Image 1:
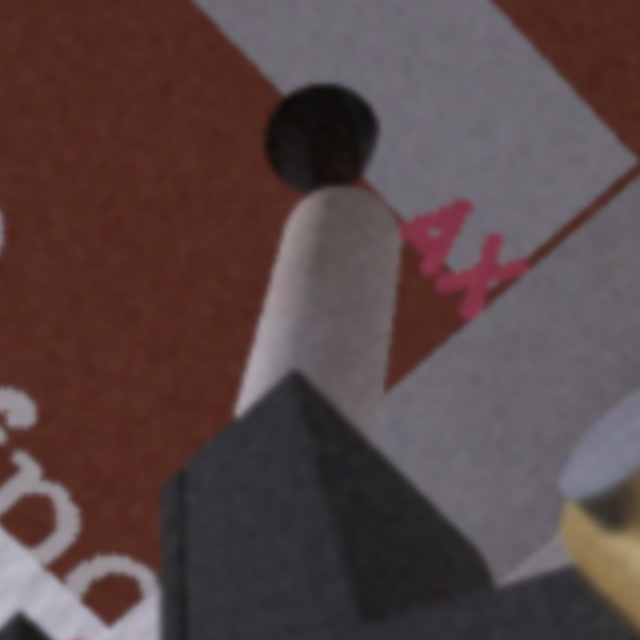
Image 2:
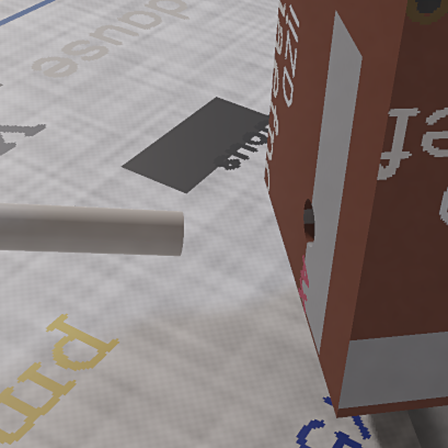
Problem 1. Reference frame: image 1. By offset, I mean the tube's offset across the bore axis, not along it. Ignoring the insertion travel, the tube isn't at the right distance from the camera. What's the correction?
Bring it closer to the camera.

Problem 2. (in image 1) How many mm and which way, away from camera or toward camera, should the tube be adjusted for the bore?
0.6 mm toward the camera.

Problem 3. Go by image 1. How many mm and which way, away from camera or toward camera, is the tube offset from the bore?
0.6 mm away from the camera.

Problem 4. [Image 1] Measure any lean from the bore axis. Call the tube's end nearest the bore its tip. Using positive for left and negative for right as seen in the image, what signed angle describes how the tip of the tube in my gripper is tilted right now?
-5°

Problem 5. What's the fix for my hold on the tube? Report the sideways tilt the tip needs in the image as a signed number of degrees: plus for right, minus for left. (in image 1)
-5°

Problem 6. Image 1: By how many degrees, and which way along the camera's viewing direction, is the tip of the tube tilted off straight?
4° away from the camera
